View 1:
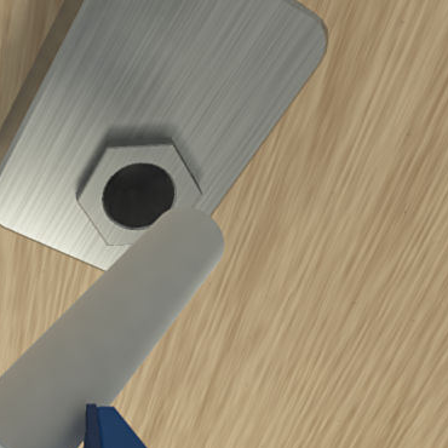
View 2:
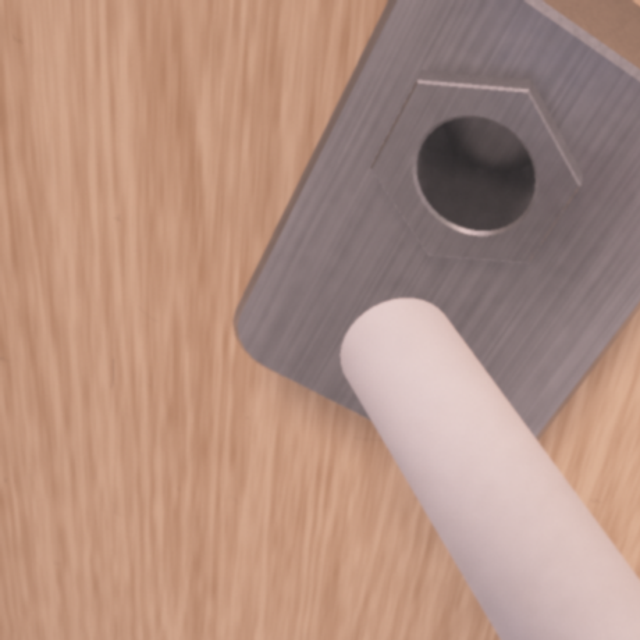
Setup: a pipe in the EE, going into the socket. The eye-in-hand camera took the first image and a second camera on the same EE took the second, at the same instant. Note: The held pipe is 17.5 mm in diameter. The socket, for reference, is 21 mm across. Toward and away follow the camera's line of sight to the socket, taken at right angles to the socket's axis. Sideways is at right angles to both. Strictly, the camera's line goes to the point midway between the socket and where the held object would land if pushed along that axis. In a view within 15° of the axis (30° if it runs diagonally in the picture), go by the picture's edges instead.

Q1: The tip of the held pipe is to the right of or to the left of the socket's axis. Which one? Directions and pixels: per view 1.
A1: Right
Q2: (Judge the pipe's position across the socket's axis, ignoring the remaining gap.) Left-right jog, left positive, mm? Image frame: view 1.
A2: 8.4 mm
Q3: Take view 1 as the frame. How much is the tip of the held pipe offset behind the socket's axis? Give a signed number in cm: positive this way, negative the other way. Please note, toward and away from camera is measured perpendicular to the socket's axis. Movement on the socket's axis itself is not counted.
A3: -0.69
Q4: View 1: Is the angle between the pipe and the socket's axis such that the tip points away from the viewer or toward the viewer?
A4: Away
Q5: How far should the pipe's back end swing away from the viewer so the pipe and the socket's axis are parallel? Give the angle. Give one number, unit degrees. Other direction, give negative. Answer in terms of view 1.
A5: 13.6
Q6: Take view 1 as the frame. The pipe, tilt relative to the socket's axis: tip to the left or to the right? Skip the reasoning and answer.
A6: Right
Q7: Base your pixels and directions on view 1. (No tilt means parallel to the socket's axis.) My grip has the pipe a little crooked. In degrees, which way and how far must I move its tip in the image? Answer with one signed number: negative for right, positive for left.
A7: 28.4°
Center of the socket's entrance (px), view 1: x=139, y=197
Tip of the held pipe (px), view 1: x=188, y=240
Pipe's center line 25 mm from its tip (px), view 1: x=146, y=288
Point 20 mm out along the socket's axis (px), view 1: x=148, y=229
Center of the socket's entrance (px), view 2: x=475, y=177
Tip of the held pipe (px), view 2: x=397, y=349
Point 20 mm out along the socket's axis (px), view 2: x=457, y=228
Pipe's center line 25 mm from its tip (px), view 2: x=462, y=446
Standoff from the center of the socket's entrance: 4.29 cm
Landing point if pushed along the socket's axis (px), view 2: x=445, y=223
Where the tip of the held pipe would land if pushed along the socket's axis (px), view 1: x=160, y=167
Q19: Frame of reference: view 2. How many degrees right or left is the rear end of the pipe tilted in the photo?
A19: 30.0° right.
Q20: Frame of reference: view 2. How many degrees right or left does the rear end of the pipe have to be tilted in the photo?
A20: 30.0° left.
